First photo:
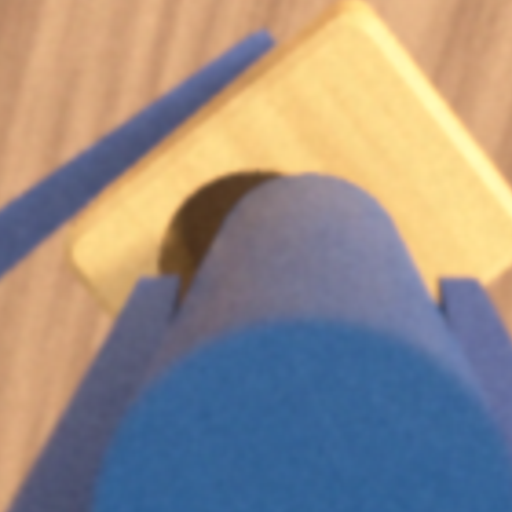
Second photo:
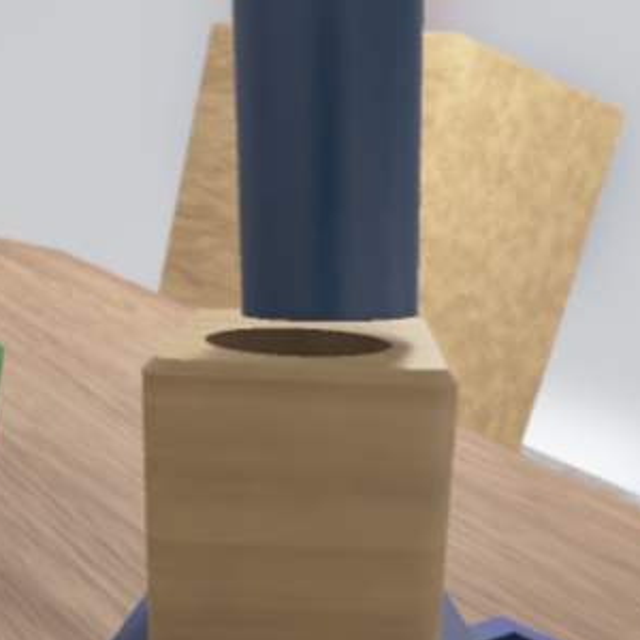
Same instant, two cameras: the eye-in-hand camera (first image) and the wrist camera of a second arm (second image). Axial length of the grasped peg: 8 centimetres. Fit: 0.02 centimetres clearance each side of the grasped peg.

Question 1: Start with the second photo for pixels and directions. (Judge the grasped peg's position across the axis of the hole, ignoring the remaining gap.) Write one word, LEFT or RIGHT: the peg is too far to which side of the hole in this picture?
RIGHT

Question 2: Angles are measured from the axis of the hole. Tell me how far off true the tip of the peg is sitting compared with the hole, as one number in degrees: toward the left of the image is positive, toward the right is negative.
-2°

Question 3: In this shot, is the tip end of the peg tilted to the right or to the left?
It's tilted to the right.

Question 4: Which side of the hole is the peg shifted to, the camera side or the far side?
The far side, 3.3 mm.

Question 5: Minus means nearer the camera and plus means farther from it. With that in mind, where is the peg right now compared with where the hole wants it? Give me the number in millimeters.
+3.3 mm

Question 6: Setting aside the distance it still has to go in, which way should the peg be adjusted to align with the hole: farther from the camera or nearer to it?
Nearer

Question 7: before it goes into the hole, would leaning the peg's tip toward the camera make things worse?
yes
